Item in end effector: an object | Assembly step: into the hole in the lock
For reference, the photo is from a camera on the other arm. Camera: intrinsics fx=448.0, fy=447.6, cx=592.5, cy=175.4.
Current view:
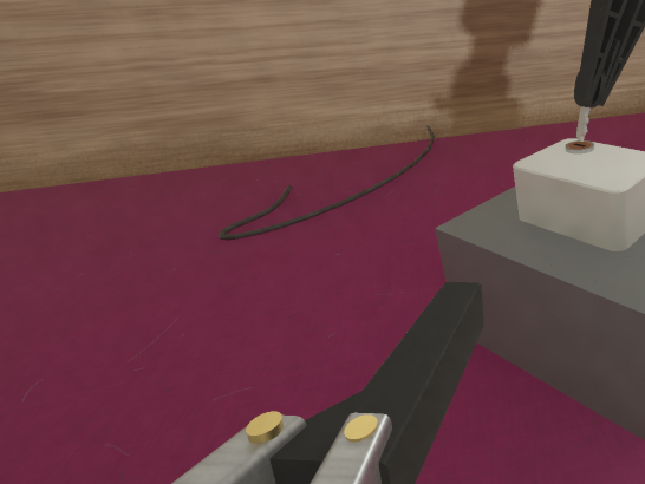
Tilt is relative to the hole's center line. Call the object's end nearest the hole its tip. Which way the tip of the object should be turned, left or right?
It should be turned to the right.
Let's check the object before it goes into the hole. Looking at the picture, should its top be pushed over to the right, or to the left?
Left
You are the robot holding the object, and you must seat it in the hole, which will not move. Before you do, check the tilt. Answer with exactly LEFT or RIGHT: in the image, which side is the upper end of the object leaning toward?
RIGHT
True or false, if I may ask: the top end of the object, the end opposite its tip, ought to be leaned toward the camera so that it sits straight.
True
